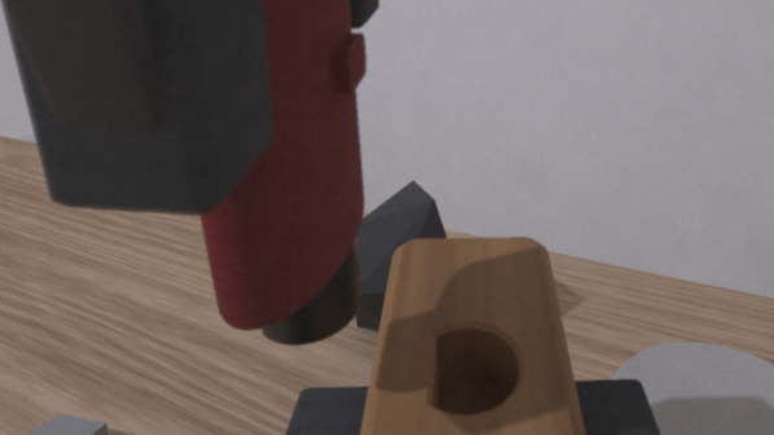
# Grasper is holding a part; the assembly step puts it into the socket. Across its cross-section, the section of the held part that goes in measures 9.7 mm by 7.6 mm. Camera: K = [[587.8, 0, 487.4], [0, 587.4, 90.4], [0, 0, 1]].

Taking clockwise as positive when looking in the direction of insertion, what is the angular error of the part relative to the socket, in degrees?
3°

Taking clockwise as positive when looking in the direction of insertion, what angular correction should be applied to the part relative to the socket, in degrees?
-3°

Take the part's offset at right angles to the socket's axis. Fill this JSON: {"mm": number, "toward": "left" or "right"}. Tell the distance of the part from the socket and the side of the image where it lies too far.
{"mm": 14.4, "toward": "left"}

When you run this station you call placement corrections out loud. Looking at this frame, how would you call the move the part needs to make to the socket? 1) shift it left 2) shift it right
2
